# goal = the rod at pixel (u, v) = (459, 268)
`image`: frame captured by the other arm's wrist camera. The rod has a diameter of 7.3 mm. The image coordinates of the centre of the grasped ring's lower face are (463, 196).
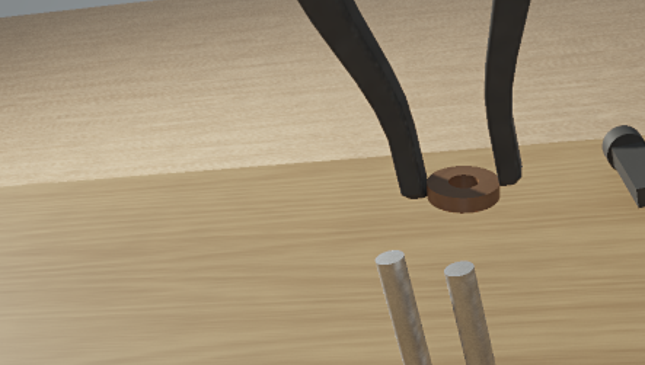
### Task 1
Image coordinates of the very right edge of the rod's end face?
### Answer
(473, 265)
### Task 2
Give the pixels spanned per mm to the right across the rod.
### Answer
4.2
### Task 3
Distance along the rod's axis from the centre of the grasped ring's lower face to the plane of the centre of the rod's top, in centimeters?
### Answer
0.43 cm
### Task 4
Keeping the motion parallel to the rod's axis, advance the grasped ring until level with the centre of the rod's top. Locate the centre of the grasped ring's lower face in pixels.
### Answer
(466, 210)
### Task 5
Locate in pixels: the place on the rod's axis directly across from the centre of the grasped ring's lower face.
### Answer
(455, 253)
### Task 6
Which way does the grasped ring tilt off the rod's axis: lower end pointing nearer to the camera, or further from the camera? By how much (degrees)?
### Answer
Further, 4°
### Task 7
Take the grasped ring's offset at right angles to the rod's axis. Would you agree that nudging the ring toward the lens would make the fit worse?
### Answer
No
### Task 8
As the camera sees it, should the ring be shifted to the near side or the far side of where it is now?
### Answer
the near side
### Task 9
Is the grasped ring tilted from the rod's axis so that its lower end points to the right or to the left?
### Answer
Left
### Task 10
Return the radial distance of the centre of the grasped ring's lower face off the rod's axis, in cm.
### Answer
3.21 cm
